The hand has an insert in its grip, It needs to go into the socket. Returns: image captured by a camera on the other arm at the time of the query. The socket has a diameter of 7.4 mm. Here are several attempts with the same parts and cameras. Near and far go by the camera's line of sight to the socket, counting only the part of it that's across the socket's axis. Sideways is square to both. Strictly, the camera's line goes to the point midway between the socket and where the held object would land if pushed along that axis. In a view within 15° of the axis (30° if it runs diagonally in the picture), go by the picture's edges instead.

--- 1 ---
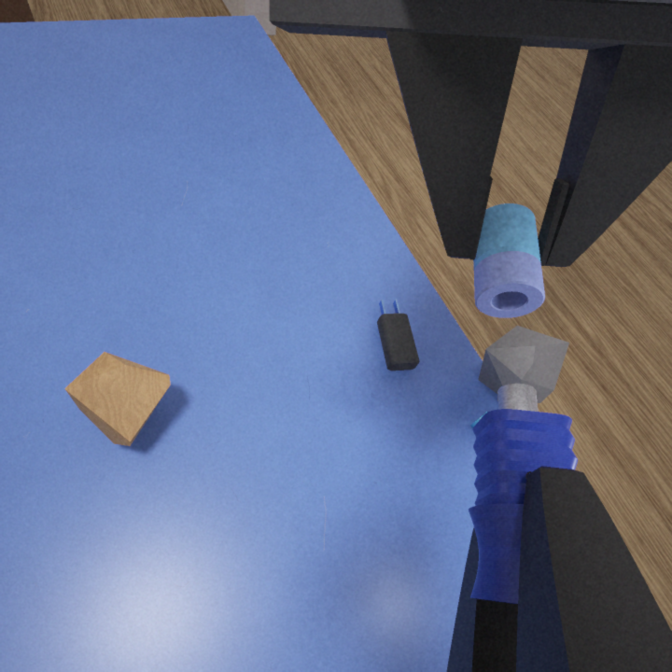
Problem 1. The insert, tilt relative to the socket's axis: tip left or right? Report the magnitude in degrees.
0 degrees
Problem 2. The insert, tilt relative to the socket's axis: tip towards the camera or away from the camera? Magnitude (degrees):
0 degrees
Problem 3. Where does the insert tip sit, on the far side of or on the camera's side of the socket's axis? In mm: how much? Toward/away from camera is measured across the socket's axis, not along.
0.0 mm
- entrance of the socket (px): [509, 301]

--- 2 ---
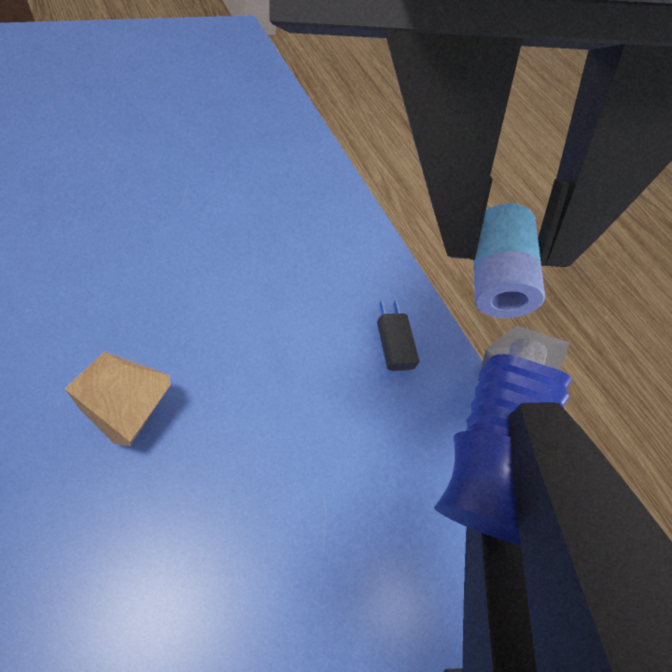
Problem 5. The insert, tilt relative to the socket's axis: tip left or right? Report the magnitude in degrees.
15 degrees right
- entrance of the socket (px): [509, 301]

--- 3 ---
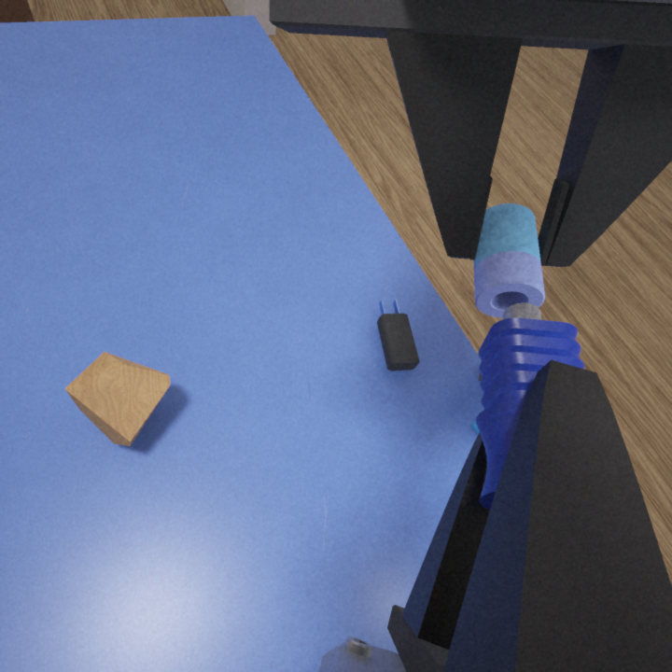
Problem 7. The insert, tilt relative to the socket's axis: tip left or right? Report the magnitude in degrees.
1 degree left
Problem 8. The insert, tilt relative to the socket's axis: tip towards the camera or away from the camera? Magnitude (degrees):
4 degrees away
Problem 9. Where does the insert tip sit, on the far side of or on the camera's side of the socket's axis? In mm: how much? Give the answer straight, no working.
6.3 mm to the camera's side
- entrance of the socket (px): [509, 301]

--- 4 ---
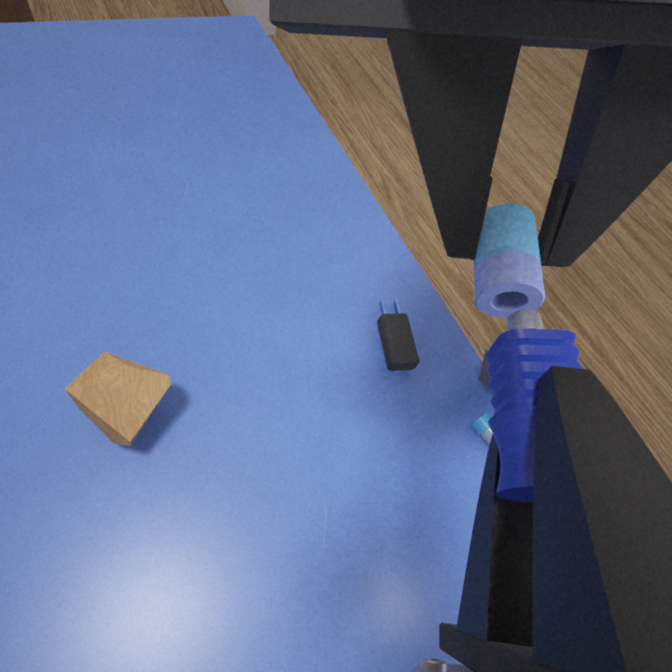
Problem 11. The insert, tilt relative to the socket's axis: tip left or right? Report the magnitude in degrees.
3 degrees left
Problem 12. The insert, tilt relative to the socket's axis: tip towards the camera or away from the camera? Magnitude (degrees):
2 degrees towards
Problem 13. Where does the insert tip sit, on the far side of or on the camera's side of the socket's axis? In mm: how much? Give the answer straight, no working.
2.1 mm to the far side
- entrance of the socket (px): [509, 301]

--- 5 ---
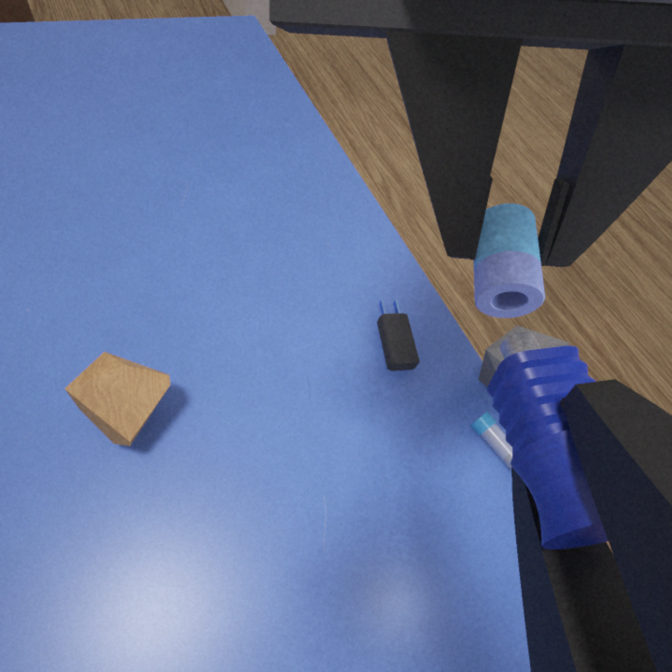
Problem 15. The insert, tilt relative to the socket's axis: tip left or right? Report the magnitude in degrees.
16 degrees left
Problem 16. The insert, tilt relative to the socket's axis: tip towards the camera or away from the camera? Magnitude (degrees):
3 degrees away
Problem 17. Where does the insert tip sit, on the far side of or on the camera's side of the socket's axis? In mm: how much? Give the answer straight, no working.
2.0 mm to the camera's side
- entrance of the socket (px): [509, 301]

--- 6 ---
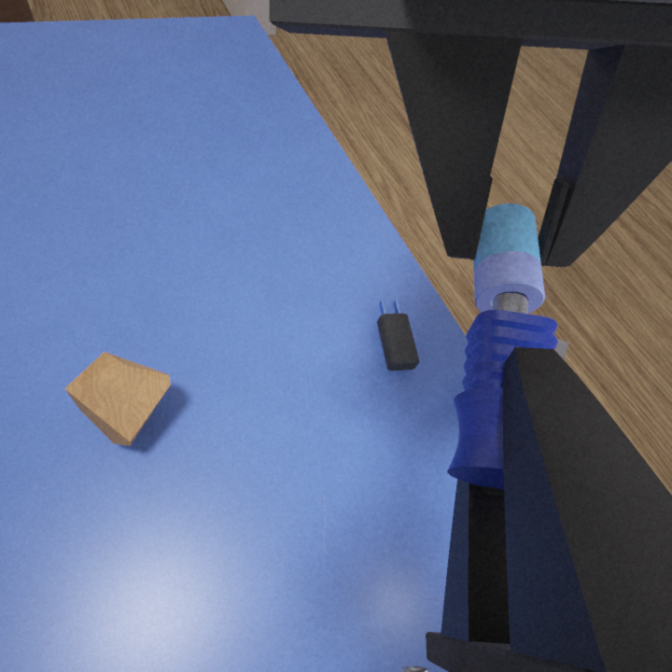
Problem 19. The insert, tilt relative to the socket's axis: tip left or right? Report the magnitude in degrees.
5 degrees right
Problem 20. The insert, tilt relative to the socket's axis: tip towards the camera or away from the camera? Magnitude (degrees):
2 degrees towards
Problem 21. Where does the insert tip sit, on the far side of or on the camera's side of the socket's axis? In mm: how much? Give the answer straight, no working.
3.9 mm to the camera's side
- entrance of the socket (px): [509, 301]

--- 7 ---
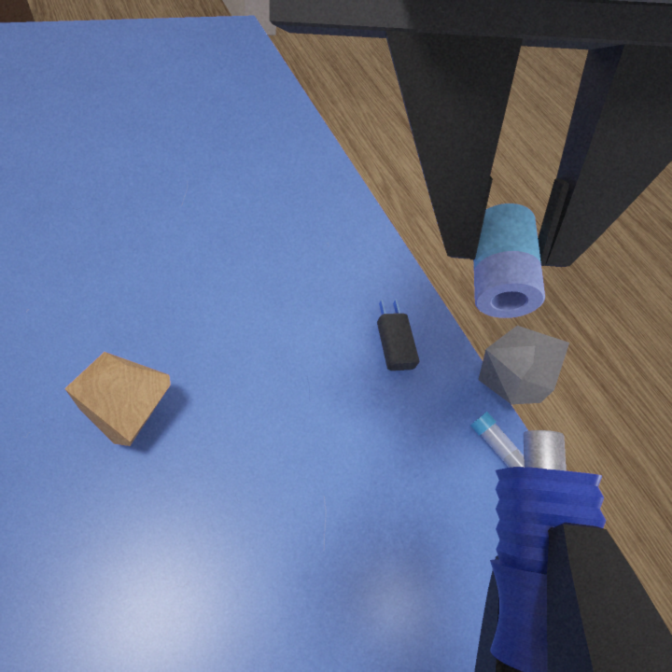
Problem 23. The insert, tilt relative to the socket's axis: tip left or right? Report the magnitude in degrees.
3 degrees right
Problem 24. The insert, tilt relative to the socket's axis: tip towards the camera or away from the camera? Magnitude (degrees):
8 degrees towards
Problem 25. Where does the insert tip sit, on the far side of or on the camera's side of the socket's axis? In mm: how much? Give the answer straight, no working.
2.1 mm to the far side
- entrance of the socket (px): [509, 301]

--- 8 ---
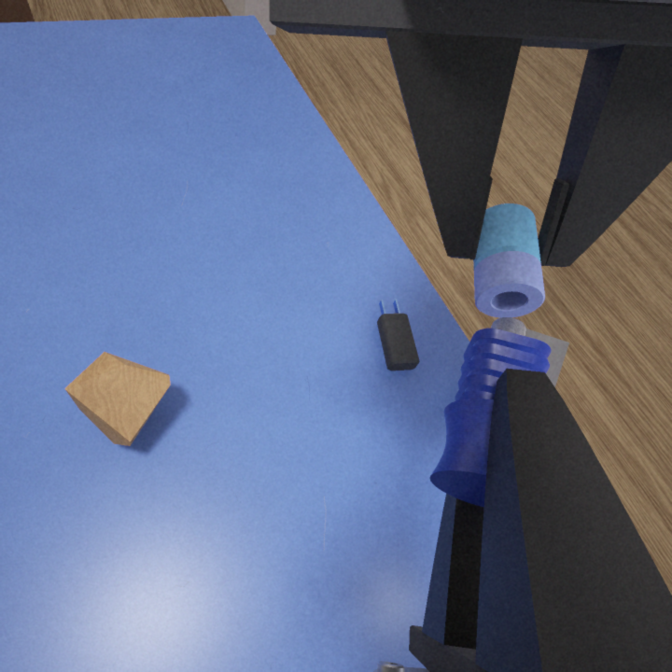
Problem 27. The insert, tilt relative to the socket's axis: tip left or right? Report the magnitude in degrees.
10 degrees right
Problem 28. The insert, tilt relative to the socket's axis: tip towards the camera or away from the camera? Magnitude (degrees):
6 degrees away
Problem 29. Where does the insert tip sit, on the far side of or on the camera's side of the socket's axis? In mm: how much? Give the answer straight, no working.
2.2 mm to the far side
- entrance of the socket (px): [509, 301]
